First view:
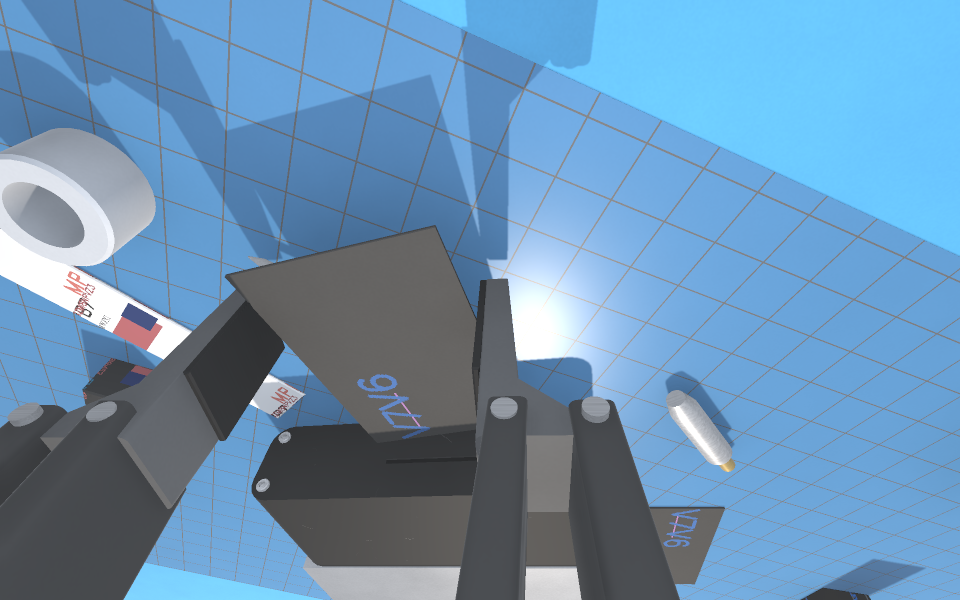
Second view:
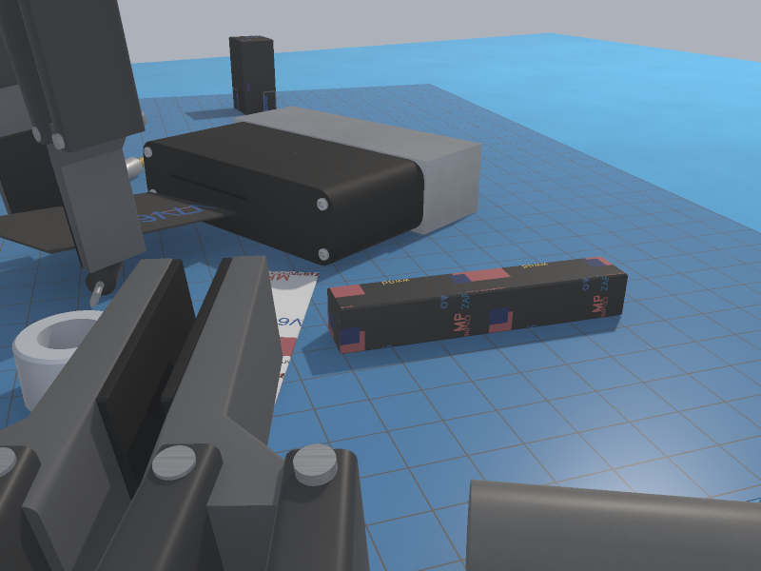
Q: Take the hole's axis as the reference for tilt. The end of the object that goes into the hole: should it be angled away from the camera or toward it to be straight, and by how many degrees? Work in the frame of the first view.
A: Toward the camera, 4°
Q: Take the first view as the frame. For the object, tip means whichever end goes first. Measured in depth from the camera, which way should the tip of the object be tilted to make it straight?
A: Toward the camera
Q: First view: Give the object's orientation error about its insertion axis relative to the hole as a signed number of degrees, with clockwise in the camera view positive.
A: -2°
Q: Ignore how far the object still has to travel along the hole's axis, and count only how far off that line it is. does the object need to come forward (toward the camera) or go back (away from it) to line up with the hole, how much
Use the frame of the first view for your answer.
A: forward, 4.8 mm
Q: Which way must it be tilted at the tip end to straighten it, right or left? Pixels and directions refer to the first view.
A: left
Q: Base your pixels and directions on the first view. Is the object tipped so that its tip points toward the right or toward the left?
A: Its tip points toward the right.
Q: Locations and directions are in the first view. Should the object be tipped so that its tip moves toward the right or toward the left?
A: Its tip should move toward the left.
